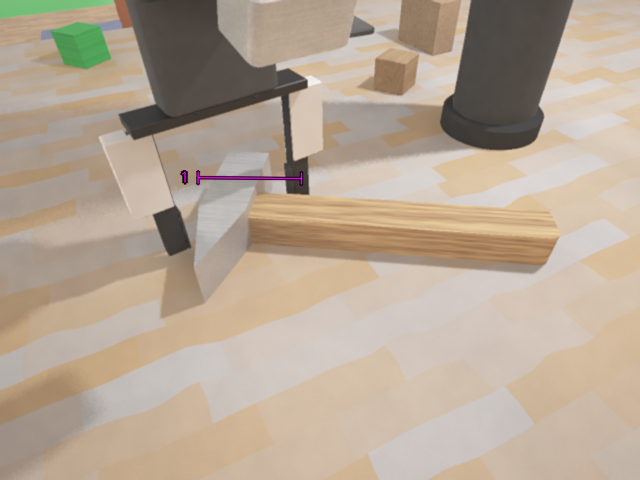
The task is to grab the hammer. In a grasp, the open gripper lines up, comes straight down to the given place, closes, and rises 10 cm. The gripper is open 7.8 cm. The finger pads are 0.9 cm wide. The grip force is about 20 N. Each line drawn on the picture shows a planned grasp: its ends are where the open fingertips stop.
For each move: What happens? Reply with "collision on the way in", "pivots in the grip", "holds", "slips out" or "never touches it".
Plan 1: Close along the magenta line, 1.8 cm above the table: pivots in the grip
